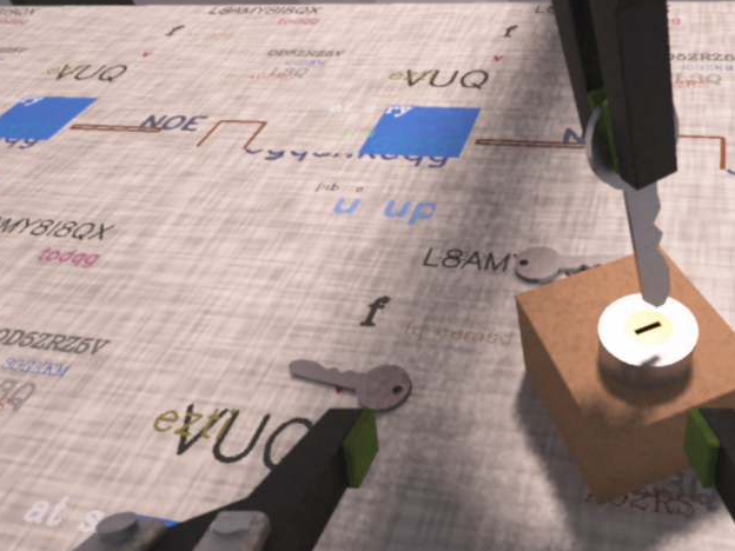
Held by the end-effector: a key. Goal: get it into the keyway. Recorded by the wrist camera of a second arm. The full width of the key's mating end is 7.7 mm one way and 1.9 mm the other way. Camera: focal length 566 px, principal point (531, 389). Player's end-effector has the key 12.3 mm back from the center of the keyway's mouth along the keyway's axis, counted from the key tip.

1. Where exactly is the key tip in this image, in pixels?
(658, 305)
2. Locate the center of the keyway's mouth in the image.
(647, 328)
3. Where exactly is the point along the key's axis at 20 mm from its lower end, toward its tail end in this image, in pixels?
(647, 232)
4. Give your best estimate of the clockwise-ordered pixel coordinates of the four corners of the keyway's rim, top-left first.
(632, 330), (658, 320), (663, 326), (636, 335)
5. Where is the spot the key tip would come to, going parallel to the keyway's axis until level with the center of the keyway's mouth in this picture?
(654, 337)
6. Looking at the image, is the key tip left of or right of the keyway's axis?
Right
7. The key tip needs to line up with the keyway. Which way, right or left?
Left
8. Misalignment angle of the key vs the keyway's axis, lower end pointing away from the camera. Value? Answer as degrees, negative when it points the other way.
-11
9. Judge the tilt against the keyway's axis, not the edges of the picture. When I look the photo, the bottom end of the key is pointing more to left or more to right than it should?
right
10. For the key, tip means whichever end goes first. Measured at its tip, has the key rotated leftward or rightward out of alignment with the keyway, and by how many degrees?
Rightward, 14°
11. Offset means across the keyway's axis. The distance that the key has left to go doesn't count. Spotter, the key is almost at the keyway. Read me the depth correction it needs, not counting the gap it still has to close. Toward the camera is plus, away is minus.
-3.0 mm
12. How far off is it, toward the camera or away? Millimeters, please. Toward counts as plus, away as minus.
+3.0 mm
